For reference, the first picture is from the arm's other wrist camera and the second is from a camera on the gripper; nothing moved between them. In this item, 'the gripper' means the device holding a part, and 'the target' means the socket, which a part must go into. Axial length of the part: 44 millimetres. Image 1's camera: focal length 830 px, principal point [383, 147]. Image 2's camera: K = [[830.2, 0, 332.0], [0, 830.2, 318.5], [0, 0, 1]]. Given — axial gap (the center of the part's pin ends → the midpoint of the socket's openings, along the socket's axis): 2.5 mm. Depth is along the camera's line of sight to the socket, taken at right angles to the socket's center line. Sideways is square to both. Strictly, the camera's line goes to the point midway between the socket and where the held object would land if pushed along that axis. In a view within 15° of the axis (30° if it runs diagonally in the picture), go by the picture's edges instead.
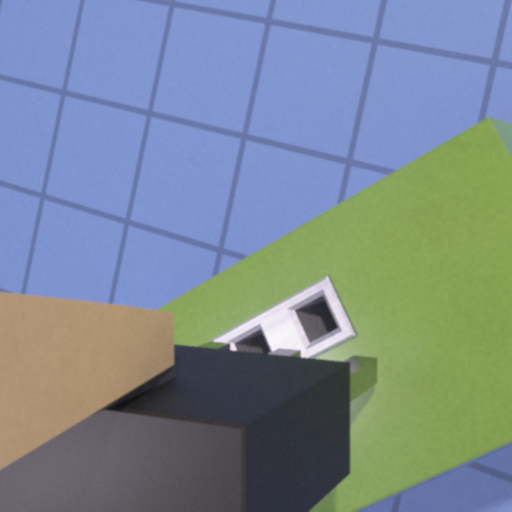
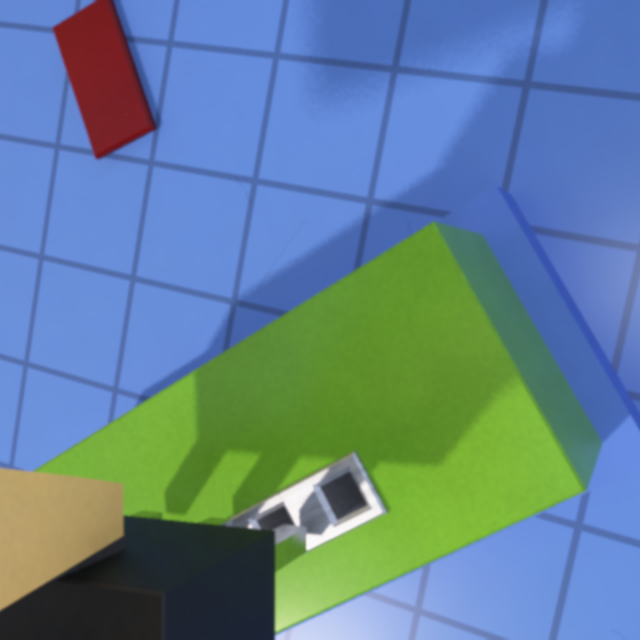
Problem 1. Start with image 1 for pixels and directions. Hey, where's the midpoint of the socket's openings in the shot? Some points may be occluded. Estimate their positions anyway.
[251, 353]

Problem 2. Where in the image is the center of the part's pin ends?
[290, 361]

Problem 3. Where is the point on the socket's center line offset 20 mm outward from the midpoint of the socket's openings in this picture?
[174, 381]

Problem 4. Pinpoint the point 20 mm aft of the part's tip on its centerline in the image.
[215, 399]

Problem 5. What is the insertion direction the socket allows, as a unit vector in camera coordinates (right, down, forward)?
[0.36, 0.04, 0.93]

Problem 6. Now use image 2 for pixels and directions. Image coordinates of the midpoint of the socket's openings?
[276, 530]

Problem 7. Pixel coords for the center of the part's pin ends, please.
[221, 530]

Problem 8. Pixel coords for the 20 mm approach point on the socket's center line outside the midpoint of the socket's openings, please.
[208, 575]

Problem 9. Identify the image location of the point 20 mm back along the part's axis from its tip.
[144, 567]

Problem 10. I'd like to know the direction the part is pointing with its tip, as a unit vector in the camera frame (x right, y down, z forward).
[0.36, 0.00, 0.93]

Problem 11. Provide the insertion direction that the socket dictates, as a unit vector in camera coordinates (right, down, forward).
[0.36, -0.04, 0.93]

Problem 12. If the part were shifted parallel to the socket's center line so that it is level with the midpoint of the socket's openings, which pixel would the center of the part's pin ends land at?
[229, 525]

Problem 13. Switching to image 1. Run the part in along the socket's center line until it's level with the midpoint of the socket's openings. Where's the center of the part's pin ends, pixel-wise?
[297, 357]

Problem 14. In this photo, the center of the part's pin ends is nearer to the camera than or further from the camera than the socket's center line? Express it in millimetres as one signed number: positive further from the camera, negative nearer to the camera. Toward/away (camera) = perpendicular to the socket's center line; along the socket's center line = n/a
-7

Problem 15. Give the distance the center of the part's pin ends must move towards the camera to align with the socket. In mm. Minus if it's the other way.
-7

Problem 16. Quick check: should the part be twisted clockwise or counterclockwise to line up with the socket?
counterclockwise

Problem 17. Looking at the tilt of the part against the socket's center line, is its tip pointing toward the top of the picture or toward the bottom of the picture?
up

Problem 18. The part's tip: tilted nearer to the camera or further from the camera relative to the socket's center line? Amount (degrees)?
nearer, 1°

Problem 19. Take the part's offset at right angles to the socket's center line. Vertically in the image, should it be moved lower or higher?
Higher

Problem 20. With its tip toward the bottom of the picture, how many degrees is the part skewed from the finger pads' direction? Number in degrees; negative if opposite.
0

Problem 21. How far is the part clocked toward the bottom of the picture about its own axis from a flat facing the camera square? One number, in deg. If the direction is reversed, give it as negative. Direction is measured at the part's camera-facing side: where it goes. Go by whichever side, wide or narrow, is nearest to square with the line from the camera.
+29
